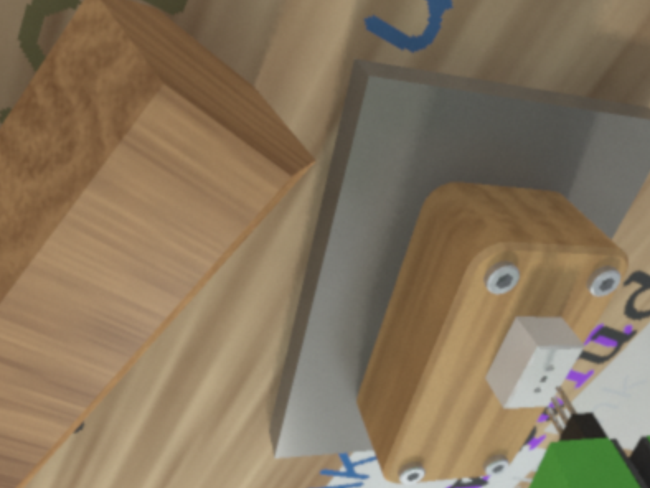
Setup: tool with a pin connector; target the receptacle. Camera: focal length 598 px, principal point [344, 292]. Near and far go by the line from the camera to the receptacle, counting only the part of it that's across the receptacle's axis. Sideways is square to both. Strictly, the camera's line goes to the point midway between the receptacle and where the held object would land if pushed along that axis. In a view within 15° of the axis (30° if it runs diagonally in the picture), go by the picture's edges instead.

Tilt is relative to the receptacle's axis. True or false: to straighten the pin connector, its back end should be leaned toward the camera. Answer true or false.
false
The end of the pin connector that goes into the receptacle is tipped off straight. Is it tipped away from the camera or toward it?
away
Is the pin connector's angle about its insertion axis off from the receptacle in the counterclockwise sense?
Yes.
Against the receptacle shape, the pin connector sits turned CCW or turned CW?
CCW
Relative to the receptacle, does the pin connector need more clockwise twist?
Yes.
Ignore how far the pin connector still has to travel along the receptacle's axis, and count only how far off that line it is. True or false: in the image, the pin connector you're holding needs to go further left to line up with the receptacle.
False
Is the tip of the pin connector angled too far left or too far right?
Too far right
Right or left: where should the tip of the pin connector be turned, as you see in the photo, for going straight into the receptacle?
left
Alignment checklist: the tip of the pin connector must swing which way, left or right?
left
